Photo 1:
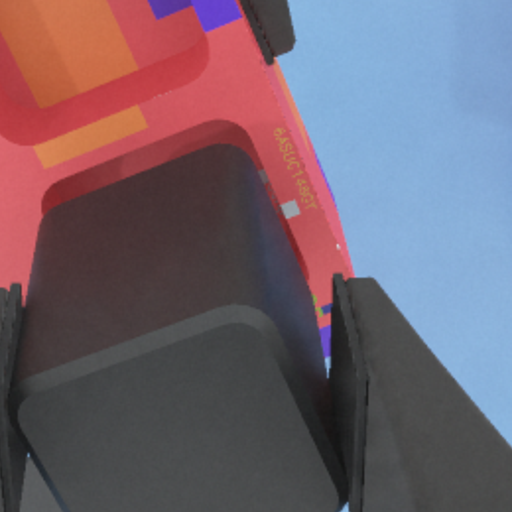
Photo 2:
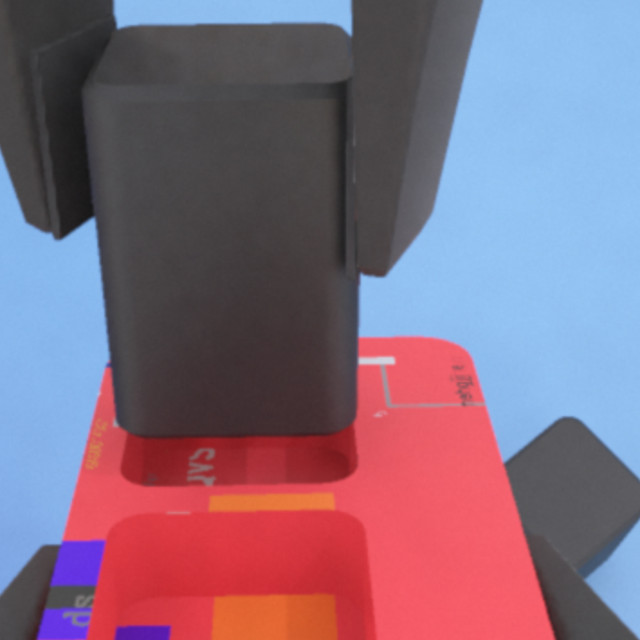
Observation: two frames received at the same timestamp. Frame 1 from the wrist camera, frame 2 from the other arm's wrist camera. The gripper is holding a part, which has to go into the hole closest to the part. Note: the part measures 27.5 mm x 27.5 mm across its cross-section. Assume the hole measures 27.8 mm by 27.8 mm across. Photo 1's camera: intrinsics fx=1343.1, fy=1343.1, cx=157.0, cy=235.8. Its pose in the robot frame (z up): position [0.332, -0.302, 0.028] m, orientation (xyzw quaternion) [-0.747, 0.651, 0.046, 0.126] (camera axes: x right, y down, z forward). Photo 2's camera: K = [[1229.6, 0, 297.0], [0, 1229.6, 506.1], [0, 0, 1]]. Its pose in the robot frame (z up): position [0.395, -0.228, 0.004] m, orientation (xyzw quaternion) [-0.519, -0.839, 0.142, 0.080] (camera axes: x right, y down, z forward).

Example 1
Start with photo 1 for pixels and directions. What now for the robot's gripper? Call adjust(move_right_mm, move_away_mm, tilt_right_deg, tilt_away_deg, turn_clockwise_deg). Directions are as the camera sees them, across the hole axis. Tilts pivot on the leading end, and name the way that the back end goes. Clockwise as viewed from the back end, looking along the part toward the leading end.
adjust(-0.1, 0.0, 0, 0, 0)

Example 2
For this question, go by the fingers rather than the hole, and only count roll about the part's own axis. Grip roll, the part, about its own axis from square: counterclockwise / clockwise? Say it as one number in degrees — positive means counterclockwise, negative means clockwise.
21.7
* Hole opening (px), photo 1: (176, 243)
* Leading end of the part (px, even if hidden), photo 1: (177, 264)
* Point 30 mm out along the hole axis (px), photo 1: (180, 376)
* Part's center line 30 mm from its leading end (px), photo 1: (180, 406)
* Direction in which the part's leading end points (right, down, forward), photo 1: [0.01, -0.47, 0.88]
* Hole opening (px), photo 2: (241, 424)
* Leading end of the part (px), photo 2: (238, 384)
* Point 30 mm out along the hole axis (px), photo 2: (230, 186)
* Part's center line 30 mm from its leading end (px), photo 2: (229, 137)
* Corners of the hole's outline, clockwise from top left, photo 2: (138, 373), (348, 369), (360, 482), (116, 487)
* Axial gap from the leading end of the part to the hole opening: 5 mm
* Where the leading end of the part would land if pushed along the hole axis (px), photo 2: (240, 423)
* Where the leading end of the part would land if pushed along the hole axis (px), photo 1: (177, 243)
